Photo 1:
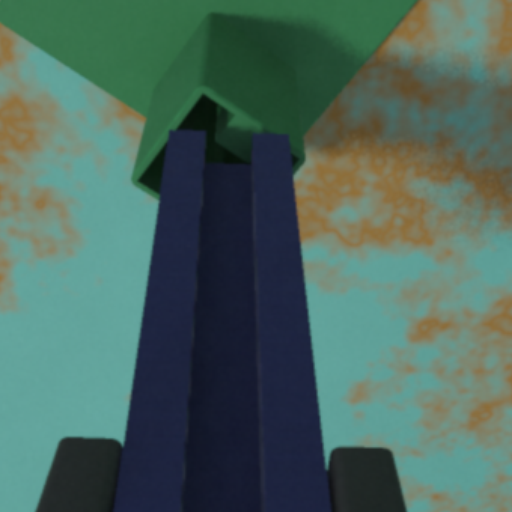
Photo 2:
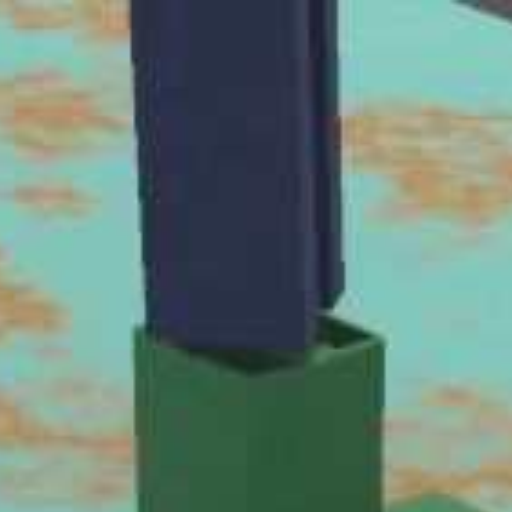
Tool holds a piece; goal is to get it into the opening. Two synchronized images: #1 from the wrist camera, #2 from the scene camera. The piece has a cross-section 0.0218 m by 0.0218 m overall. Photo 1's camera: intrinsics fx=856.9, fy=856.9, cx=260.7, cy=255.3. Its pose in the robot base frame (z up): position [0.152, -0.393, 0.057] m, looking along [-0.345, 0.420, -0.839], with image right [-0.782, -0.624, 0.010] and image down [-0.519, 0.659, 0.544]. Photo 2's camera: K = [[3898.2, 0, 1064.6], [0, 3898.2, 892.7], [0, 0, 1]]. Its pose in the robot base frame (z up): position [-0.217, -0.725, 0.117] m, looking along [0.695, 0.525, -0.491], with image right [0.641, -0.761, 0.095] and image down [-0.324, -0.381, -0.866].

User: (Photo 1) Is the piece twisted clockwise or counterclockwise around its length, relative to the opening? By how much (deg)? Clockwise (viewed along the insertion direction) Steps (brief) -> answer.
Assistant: Across its tip, its midline runs from [174, 180] to [280, 183]
Matched to the opening, that would run from [183, 154] to [269, 208]
So it's rolled about 34° counterclockwise
=> 34° counterclockwise

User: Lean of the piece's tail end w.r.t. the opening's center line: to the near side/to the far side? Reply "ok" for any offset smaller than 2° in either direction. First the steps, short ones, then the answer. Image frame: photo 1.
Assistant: If it were straight, the piece would be seen about 28° from end-on
It's seen about 29° from end-on
Its tail end leans 29 - 28 = 1° to the far side, so its tip points to the near side
=> ok

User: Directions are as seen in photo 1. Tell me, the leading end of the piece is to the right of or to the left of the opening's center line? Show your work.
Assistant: Tip at [227, 181], opening at [217, 170]
Gap along the axis ≈ 2.5 mm
Pushed straight in, it lands at [227, 175]
Its miss has a component of 10.1 px right
Scale that way ≈ 5.2 px/mm
Offset = 10.1 / 5.2 = 1.9 mm
=> right

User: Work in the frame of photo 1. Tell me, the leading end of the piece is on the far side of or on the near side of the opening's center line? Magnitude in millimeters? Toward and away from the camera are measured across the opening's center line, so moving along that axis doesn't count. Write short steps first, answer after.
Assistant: Photo 1: tip at [227, 181], opening at [217, 170]
Photo 2: tip at [247, 318], opening at [259, 331]
Let g be the gap along the axis, d the offset away from photo 1's camera, and s the offset to the right in photo 1
s ≈ 1.9 mm
In photo 1 it looks 2.1 mm out along the axis: 0.46 g + 0.89 d - 0.01 s = 2.1
In photo 2 it looks 1.8 mm out along the axis: 0.93 g + 0.11 d - 0.36 s = 1.8
Solving: g = 2.5 mm, d = 1.1 mm
=> 1.1 mm to the far side
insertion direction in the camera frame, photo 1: [-0.01, -0.54, 0.84]
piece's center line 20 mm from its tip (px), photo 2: [241, 179]
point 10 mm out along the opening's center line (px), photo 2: [258, 263]
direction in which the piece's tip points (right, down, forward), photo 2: [-0.07, 0.86, 0.50]
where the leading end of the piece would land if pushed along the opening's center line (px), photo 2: [247, 336]
